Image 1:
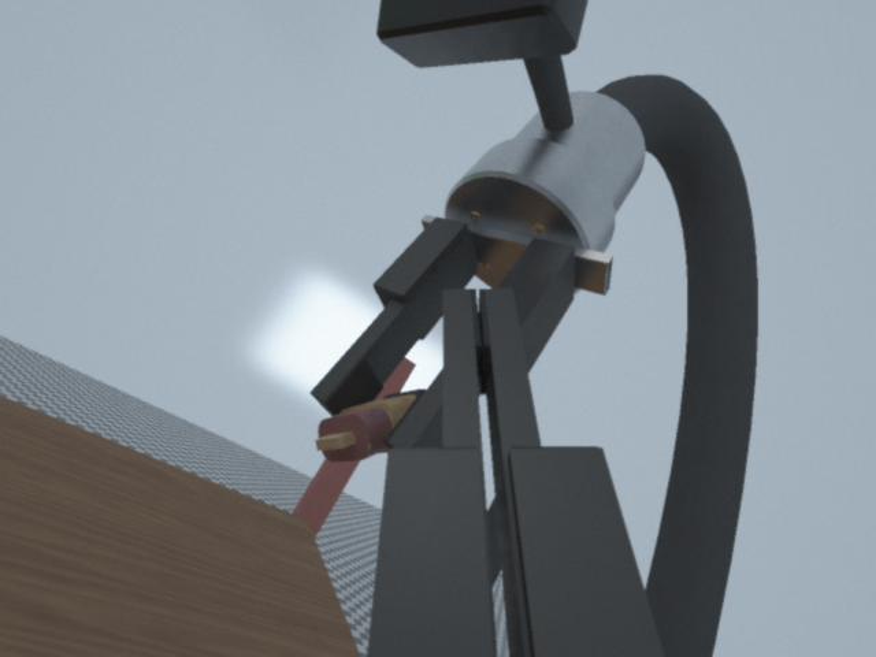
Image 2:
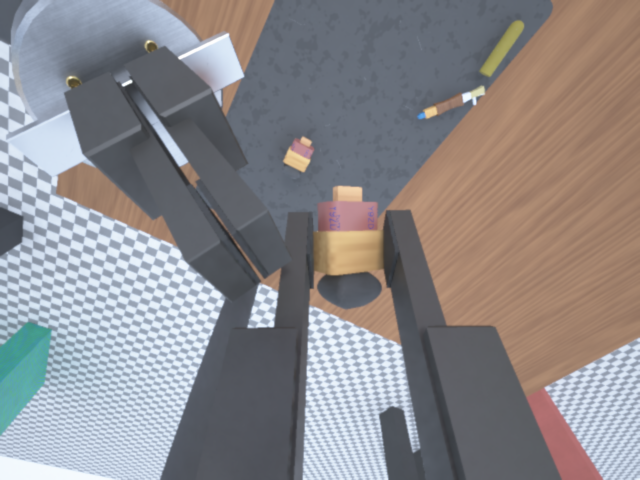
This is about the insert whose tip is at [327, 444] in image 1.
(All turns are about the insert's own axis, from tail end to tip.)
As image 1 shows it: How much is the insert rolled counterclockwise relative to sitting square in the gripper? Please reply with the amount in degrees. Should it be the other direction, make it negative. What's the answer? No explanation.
32

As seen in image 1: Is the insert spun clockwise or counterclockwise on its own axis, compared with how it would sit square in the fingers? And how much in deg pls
counterclockwise, 32 degrees

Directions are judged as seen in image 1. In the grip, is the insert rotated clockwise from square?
no

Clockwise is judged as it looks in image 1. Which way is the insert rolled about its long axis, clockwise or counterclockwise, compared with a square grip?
counterclockwise
